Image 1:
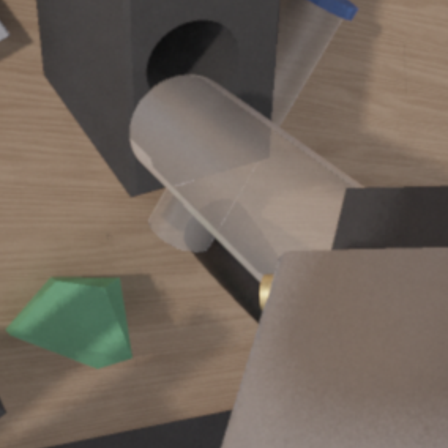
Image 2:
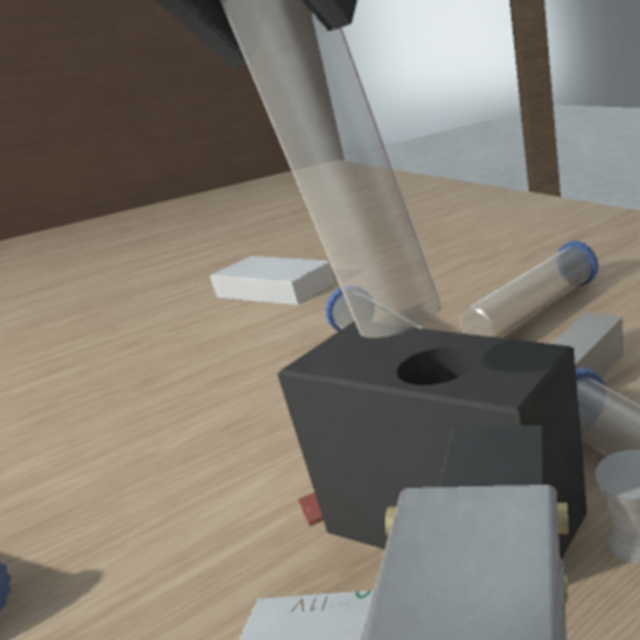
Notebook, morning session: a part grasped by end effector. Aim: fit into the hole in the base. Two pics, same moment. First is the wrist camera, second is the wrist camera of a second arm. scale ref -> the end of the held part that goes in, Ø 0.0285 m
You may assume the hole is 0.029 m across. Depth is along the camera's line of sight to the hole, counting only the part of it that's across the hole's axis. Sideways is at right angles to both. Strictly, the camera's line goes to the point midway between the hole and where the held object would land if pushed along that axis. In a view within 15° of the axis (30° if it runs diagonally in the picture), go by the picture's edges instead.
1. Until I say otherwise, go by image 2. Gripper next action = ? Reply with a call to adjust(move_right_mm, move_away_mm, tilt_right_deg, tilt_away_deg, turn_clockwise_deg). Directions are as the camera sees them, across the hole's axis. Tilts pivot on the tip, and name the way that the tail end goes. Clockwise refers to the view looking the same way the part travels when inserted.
adjust(8.3, 13.0, 9, -6, 0)
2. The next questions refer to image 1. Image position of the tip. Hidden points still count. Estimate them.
[182, 124]
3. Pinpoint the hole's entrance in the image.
[194, 64]
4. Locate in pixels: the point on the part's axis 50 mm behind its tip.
[273, 201]
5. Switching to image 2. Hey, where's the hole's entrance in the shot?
[435, 365]
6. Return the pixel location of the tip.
[402, 320]
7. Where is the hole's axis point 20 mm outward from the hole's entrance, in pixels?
[426, 316]
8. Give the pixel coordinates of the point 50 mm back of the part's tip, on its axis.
[345, 174]
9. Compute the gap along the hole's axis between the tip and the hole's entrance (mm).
26 mm
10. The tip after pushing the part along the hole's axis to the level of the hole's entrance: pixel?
[415, 386]
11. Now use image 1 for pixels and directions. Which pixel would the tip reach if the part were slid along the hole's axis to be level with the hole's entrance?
[143, 78]
